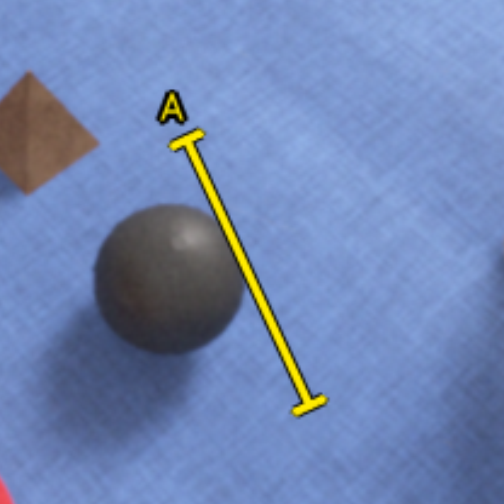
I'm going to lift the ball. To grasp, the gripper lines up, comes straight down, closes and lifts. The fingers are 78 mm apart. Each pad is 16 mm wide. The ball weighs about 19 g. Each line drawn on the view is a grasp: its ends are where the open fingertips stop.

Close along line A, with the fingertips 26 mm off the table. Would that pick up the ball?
No.
